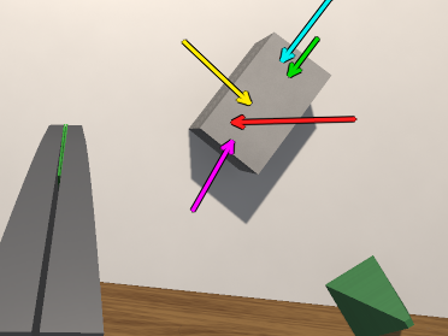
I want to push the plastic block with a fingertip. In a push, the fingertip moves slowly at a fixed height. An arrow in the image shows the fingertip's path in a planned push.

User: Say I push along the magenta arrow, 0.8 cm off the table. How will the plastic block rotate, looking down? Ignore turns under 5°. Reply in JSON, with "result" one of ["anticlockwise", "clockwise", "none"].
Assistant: {"result": "none"}
